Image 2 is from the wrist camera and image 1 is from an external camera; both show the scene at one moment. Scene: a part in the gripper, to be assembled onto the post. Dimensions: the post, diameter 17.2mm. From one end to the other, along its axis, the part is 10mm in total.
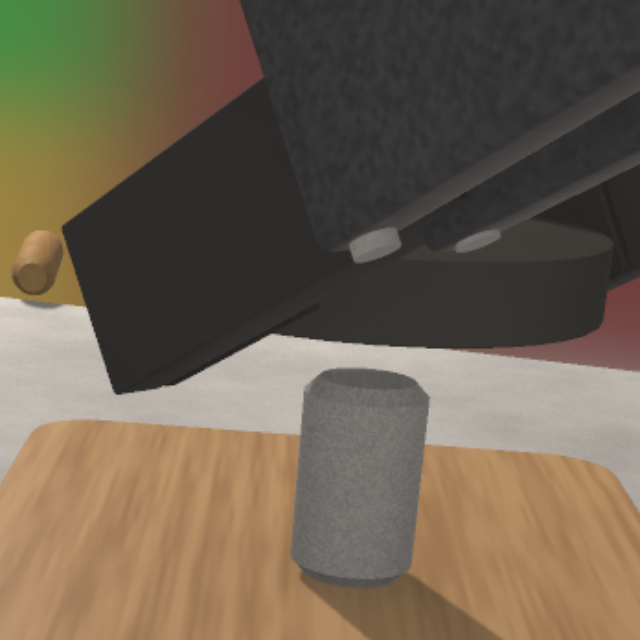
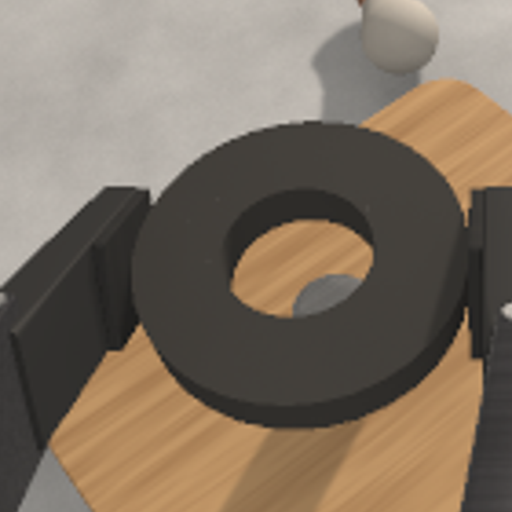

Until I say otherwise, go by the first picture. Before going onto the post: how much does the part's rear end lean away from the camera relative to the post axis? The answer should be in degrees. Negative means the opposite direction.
0

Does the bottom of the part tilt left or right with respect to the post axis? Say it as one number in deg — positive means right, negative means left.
0

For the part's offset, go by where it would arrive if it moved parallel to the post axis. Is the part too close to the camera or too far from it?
Too close

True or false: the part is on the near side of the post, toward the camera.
True
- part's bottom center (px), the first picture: (366, 299)
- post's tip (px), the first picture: (368, 378)
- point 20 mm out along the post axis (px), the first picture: (383, 227)
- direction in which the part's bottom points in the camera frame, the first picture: [-0.06, 0.93, 0.37]
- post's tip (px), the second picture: (333, 304)
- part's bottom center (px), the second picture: (305, 280)
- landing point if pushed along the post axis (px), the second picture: (313, 311)
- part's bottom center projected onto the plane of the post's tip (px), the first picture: (358, 383)

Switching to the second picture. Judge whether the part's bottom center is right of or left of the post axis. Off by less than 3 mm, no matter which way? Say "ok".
left
